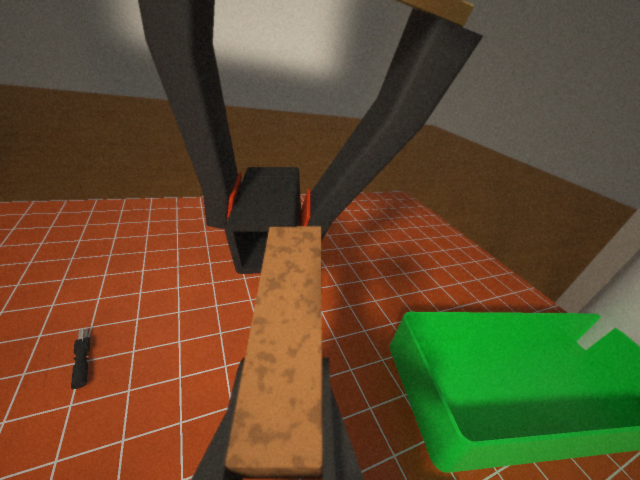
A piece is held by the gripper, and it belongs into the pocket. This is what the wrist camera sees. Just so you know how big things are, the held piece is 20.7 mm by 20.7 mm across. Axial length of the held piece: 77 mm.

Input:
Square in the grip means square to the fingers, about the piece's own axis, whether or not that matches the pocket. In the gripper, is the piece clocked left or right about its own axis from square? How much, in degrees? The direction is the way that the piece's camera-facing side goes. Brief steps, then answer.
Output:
Across its tip, its midline runs from (274, 244) to (320, 243)
Square in the fingers, that would run from (274, 244) to (320, 244)
So it's rolled about 1° left
Answer: left, 1°
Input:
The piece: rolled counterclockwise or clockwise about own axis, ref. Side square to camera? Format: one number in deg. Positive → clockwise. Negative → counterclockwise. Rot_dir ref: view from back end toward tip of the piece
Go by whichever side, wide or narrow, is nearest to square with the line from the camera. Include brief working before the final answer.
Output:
Across its tip, its midline runs from (274, 244) to (320, 243)
Square to the camera, that would run from (273, 242) to (320, 245)
So it's rolled about 7° counterclockwise
Answer: -7
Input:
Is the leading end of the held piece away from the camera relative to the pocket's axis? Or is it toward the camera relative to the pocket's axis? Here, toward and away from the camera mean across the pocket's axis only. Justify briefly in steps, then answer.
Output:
Tip at (297, 244), pocket at (263, 251)
Gap along the axis ≈ 4.4 mm
Pushed straight in, it lands at (297, 237)
Its miss has a component of 17.8 px toward the camera
Scale that way ≈ 1.66 px/mm
Offset = 17.8 / 1.66 = 10.7 mm
Answer: toward
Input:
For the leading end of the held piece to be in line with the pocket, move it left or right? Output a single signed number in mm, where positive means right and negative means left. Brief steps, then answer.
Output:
Tip at (297, 244), pocket at (263, 251)
Gap along the axis ≈ 4.4 mm
Pushed straight in, it lands at (297, 237)
Its miss has a component of 32.1 px right
Scale that way ≈ 2.24 px/mm
Offset = 32.1 / 2.24 = 14.3 mm
Answer: -14.3
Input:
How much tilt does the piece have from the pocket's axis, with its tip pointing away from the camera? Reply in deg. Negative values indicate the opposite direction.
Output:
-4
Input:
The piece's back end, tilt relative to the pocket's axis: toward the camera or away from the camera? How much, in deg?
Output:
away, 4°
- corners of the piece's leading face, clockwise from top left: (271, 227), (319, 226), (320, 259), (276, 259)
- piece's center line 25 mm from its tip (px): (293, 292)
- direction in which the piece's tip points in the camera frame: [0.00, -0.70, 0.71]
